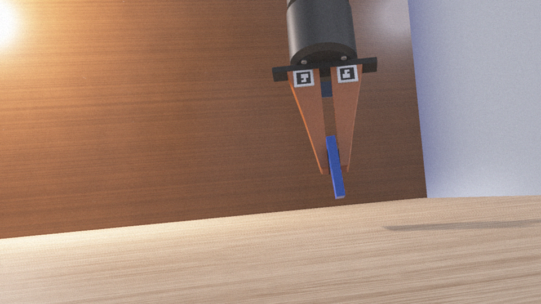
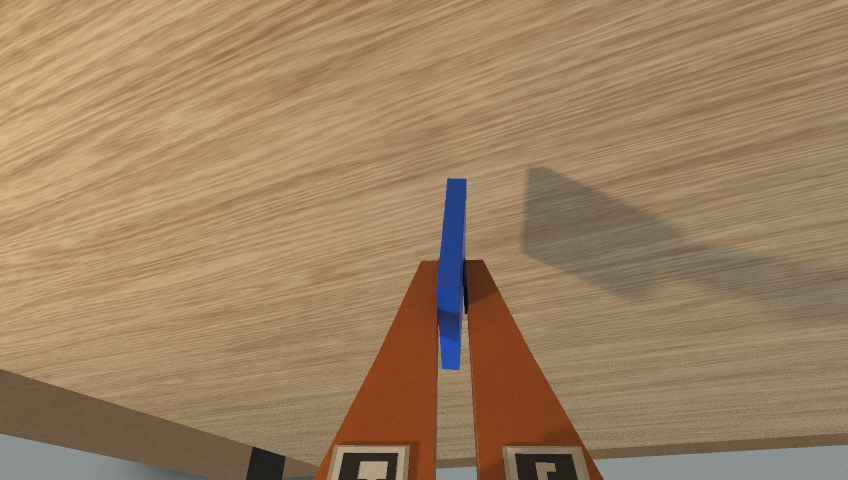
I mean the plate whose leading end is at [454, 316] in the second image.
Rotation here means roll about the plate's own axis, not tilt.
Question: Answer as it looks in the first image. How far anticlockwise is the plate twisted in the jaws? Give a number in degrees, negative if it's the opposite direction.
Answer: 5
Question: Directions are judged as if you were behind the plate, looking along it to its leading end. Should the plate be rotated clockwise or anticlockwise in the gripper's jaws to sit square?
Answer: anticlockwise
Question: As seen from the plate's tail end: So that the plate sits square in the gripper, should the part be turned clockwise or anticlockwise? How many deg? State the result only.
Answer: 5° anticlockwise
